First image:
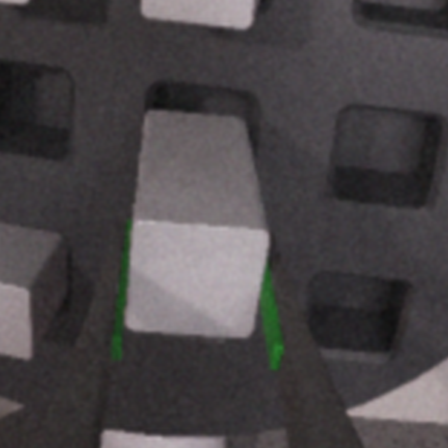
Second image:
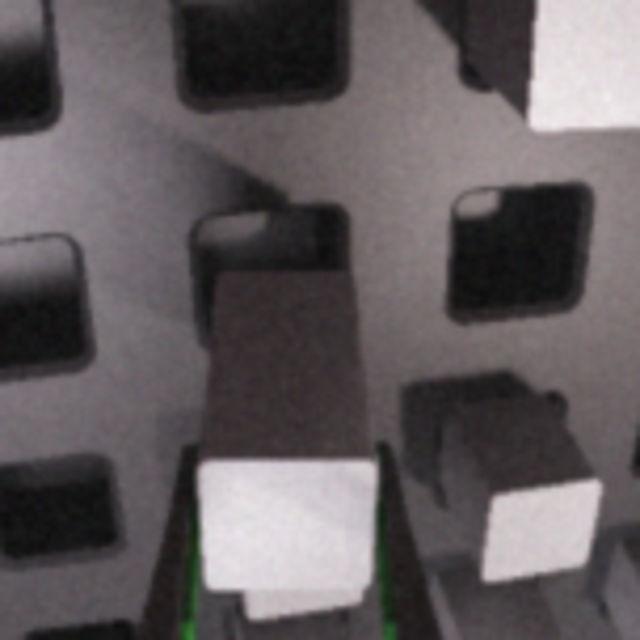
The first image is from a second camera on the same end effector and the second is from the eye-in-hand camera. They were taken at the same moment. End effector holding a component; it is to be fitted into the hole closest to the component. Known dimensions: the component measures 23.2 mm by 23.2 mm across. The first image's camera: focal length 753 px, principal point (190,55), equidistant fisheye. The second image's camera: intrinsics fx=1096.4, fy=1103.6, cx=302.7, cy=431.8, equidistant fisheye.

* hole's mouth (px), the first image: (199,140)
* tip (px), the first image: (191,159)
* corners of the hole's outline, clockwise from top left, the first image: (153,85), (255,98), (244,192), (147,178)
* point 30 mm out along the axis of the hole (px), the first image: (179,192)
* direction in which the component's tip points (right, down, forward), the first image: [-0.01, -0.30, 0.95]
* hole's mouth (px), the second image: (272,280)
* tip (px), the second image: (286,329)
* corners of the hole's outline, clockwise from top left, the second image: (197,224), (340,209), (341,331), (207,347)
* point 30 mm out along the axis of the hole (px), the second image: (303,371)
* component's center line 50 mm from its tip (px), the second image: (287,526)
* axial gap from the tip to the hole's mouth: 15 mm
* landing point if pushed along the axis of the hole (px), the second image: (271,286)
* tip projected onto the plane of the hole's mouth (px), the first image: (200,135)

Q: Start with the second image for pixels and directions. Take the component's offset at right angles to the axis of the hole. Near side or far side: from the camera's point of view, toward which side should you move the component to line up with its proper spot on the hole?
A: Near side

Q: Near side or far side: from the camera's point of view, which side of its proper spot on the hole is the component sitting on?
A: Far side

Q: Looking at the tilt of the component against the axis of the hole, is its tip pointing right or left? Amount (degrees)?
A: right, 9°

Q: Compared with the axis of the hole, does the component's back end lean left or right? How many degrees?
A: left, 9°

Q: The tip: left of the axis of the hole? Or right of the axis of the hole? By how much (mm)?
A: 0 mm

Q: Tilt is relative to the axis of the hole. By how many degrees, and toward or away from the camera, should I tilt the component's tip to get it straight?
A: 3 degrees, toward the camera.
